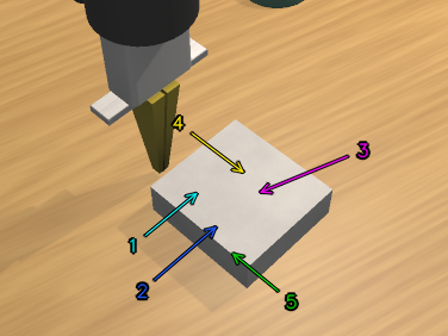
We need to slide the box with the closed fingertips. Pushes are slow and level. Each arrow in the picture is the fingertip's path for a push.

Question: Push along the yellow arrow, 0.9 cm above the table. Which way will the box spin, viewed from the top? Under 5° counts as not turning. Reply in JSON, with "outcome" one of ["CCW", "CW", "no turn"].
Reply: {"outcome": "CW"}
